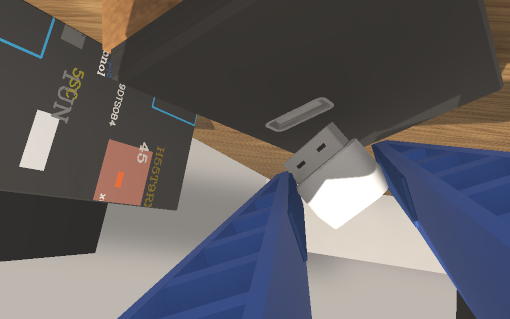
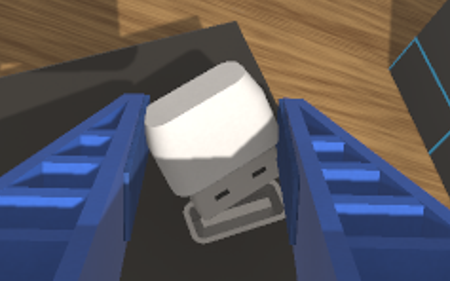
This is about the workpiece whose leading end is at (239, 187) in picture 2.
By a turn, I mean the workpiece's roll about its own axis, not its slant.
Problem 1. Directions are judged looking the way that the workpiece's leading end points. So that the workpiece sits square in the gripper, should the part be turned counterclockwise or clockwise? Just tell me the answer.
Clockwise
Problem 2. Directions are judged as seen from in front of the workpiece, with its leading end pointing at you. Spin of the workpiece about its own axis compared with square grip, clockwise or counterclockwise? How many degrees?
Clockwise, 23.6°
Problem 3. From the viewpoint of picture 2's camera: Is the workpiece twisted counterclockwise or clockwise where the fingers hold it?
Counterclockwise
